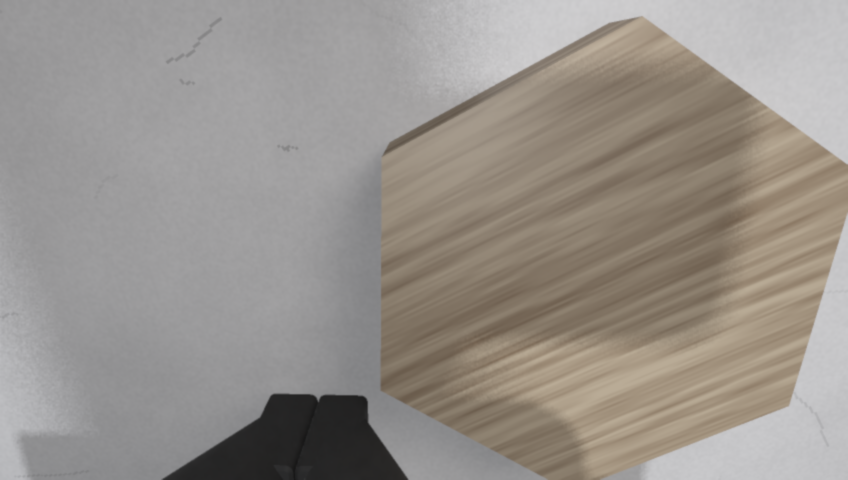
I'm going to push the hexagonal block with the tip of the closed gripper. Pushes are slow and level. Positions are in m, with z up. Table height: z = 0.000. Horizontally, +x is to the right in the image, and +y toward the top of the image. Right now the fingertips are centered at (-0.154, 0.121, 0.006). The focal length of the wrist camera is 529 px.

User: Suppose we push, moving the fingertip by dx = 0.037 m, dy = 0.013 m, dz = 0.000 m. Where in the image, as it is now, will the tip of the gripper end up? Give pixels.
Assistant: (542, 368)

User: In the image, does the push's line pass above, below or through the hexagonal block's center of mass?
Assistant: Below it

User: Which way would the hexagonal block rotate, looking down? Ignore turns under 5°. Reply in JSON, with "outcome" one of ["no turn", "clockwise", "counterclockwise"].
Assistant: {"outcome": "counterclockwise"}
